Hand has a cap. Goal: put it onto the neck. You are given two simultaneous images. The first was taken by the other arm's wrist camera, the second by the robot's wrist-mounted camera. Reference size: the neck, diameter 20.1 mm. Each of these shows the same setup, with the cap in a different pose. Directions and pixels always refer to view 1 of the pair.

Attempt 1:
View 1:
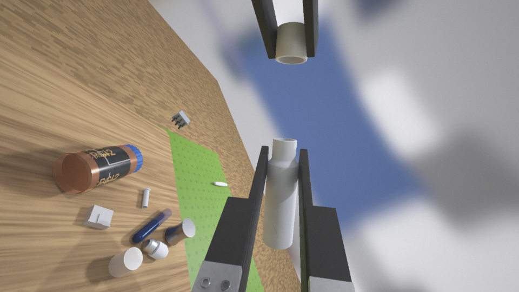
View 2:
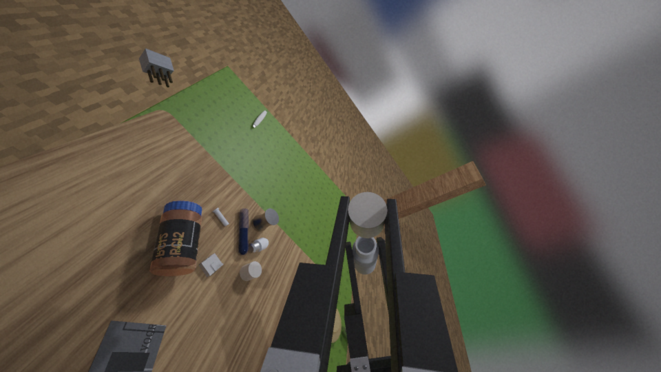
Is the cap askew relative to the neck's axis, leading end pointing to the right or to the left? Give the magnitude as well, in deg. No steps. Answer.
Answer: 0°

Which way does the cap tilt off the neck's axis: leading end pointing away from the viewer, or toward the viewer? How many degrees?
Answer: 0°
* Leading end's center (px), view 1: (291, 60)
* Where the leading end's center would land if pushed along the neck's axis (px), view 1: (284, 139)
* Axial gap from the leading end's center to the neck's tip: 63.4 mm

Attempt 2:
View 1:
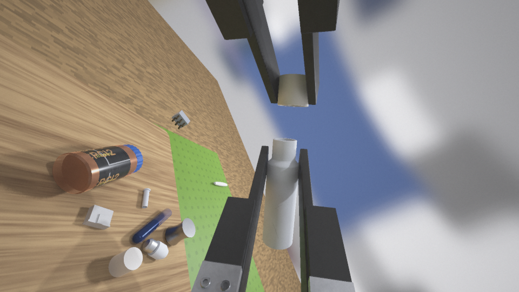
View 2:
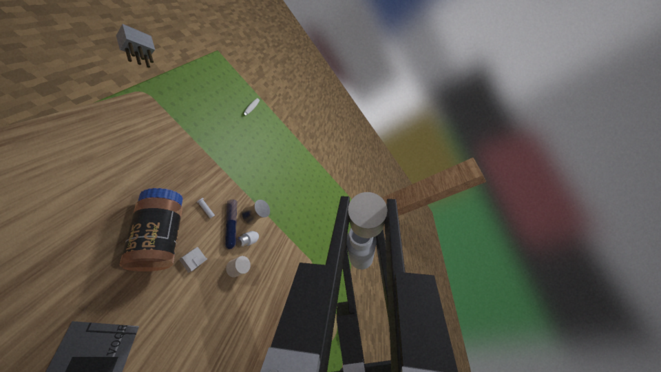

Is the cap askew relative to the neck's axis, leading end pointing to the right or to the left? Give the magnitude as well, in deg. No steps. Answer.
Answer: 0°

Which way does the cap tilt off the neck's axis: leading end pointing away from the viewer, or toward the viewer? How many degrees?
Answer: 0°
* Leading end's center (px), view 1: (292, 105)
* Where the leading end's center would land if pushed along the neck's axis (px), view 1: (290, 139)
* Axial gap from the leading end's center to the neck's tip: 28.0 mm

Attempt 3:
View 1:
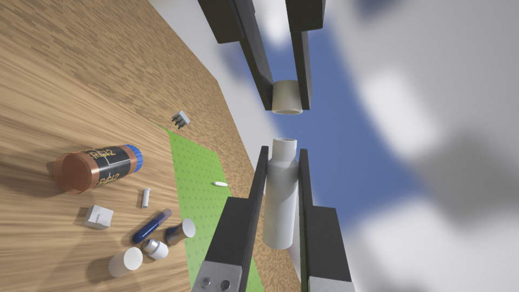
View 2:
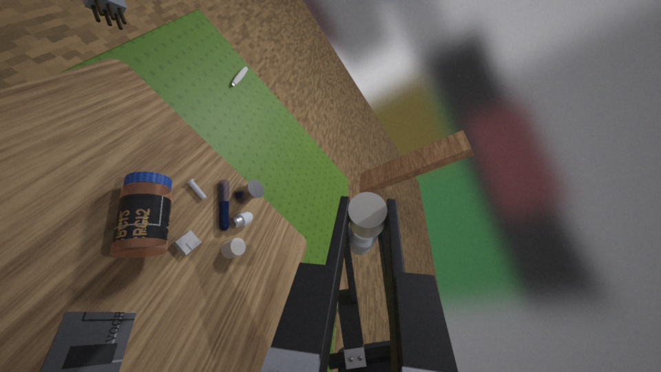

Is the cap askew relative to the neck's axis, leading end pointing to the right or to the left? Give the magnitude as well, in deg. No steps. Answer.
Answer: Right, 2°

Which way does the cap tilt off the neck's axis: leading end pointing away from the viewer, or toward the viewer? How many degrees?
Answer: Toward, 8°
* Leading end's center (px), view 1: (287, 112)
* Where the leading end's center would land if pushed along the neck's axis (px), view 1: (284, 139)
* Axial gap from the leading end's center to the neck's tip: 22.6 mm
